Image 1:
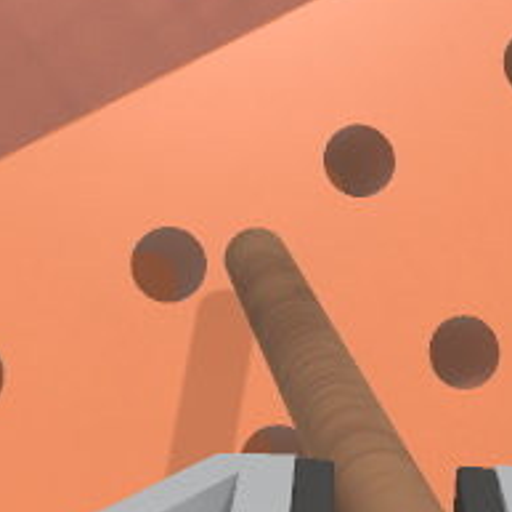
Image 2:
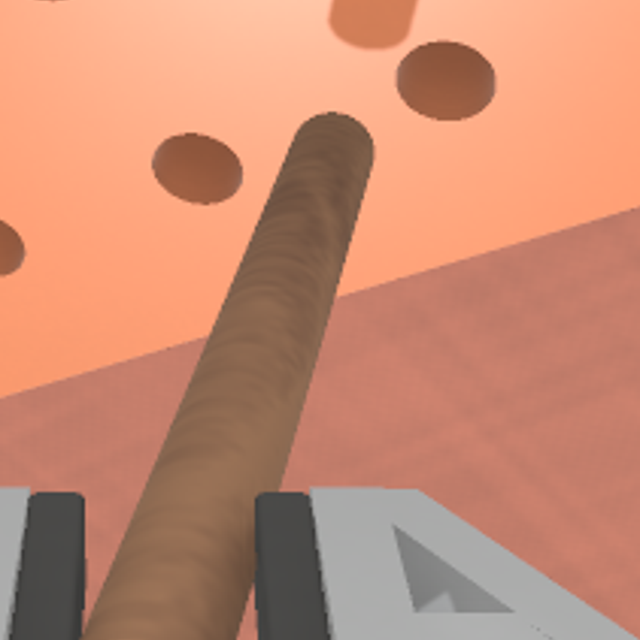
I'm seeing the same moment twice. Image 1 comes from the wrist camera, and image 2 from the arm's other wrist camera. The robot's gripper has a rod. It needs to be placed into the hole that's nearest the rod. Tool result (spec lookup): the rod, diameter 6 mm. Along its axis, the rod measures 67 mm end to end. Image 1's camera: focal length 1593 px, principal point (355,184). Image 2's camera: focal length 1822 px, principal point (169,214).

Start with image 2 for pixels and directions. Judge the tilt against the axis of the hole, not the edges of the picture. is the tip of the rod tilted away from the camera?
yes

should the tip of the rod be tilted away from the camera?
no

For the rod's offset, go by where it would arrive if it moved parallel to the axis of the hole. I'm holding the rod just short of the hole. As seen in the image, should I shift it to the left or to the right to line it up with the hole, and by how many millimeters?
To the right, 7.1 mm

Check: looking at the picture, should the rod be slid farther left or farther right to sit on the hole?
Farther right

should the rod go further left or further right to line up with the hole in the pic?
further right

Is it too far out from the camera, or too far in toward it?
Too far out from the camera, 0.9 mm.

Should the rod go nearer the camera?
Yes

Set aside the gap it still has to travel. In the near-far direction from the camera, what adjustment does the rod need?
Move it nearer the camera.
